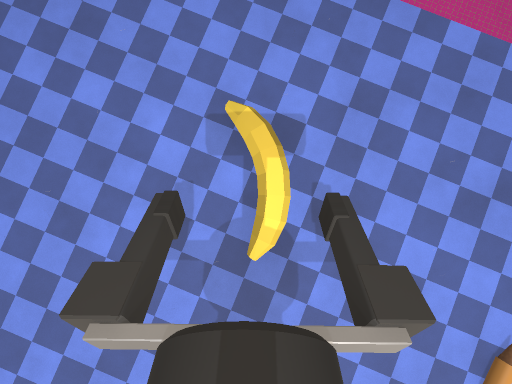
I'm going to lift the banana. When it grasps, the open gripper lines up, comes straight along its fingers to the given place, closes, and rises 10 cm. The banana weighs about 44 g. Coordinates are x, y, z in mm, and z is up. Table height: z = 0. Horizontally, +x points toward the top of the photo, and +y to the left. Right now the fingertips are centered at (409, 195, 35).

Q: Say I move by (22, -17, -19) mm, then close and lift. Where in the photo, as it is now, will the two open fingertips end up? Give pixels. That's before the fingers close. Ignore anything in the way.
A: (212, 175) and (334, 176)

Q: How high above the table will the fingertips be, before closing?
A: 16 mm

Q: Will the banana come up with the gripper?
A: Yes

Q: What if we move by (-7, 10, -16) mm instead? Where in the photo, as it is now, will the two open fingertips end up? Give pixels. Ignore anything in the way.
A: (177, 213) and (302, 214)
